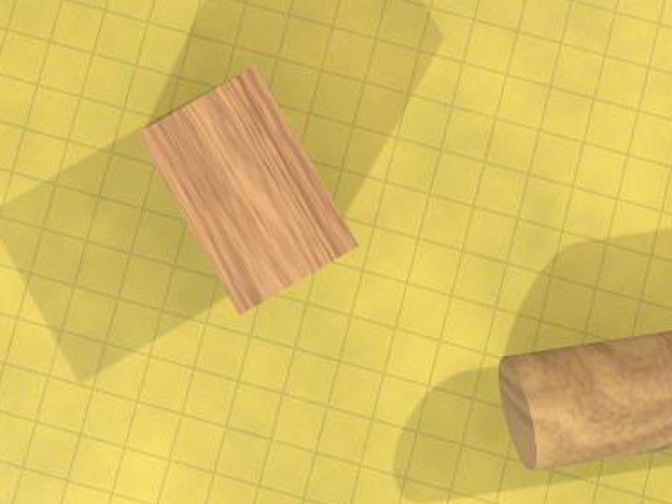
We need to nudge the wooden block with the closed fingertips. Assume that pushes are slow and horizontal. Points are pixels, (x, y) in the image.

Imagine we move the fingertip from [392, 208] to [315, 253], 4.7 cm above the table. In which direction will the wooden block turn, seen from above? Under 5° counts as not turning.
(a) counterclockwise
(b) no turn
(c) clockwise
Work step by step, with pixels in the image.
In the image, it goes mostly left.
The center of mass is at [244, 183]. Projected to the push's height, it's at [246, 188].
The push's line passes below the center of mass.
Pushing left, below the center of mass, turns it clockwise.
Answer: c
